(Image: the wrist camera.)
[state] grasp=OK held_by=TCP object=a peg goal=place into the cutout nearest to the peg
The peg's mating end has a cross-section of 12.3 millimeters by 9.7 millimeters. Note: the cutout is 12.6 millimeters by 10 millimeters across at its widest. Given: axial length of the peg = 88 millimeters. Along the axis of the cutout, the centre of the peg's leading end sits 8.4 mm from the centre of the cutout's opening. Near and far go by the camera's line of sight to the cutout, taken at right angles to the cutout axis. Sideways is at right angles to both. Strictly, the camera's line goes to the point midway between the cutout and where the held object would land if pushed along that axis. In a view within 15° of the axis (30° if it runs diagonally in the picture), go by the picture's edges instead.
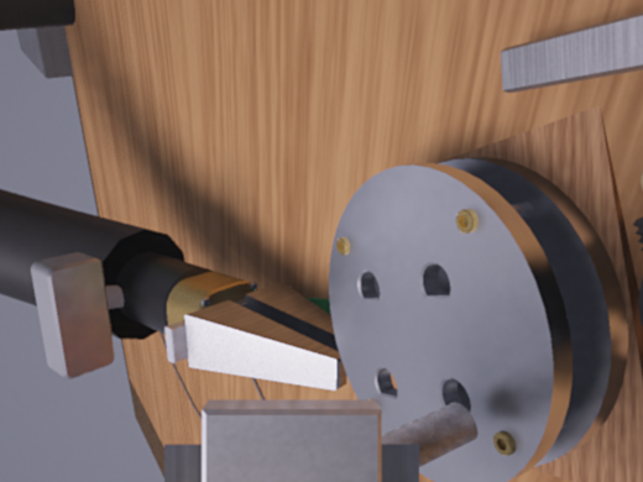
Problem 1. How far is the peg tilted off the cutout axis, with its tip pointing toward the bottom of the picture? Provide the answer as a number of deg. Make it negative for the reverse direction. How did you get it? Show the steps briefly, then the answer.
Tip at [461, 423]
10 mm back along its center line: [434, 435]
If it were straight, that would be at [435, 433]
The difference has a component of 2.4 px toward the bottom of the picture
At about 3.77 px/mm, that's 2.4 / 3.77 = 0.6 mm
Its tail end leans asin(0.6 / 10) = 3° that way, so its tip points toward the top of the picture
So: -3

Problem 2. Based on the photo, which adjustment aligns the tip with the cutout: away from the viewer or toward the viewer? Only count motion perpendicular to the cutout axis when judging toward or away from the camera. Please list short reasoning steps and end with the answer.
Tip at [461, 423], cutout at [454, 399]
Gap along the axis ≈ 8.4 mm
Pushed straight in, it lands at [483, 414]
Its miss has a component of 20.5 px toward the viewer
Scale that way ≈ 2.12 px/mm
Offset = 20.5 / 2.12 = 9.7 mm
So: Away
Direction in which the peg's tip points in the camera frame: [0.88, -0.27, 0.40]
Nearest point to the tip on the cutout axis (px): [433, 406]
